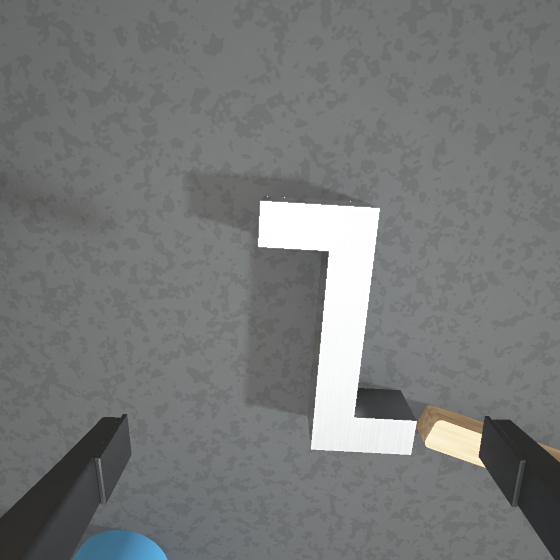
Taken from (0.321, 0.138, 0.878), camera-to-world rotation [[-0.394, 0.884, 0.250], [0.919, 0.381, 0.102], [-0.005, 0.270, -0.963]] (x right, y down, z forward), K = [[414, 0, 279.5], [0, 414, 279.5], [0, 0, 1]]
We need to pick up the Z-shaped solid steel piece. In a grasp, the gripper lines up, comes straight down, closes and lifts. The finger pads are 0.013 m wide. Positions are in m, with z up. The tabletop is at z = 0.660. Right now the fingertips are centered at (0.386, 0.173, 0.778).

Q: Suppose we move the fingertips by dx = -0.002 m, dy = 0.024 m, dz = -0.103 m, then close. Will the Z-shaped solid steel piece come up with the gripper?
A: Yes

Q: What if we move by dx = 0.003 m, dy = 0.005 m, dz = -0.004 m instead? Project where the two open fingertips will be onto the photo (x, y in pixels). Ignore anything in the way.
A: (146, 440) and (482, 442)

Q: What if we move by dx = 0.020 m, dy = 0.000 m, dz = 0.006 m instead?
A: (101, 501) and (454, 504)
